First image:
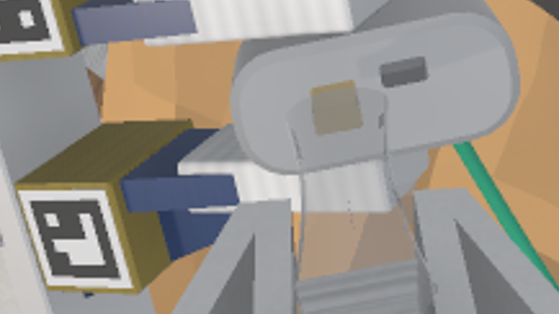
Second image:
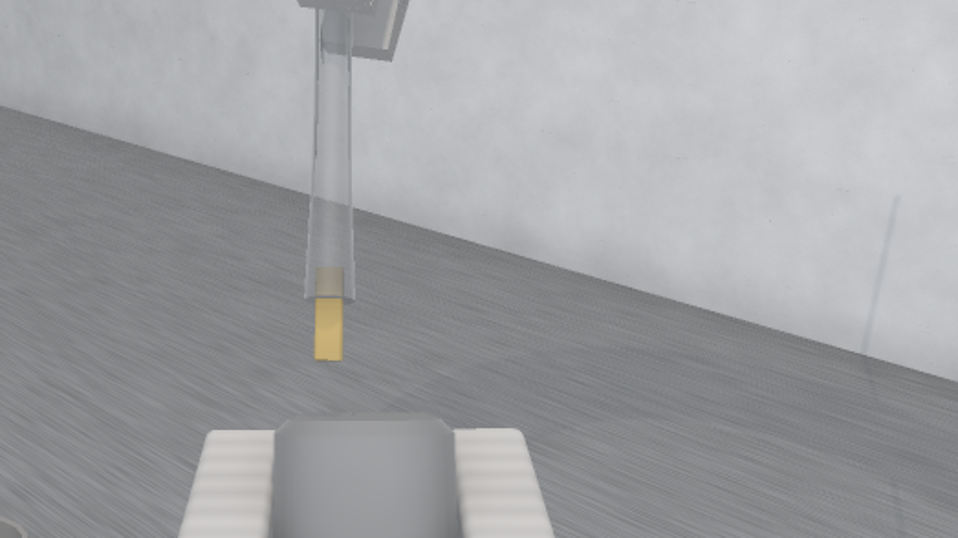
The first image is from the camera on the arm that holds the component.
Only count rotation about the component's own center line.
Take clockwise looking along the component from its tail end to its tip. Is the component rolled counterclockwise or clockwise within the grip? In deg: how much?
Counterclockwise, 8°
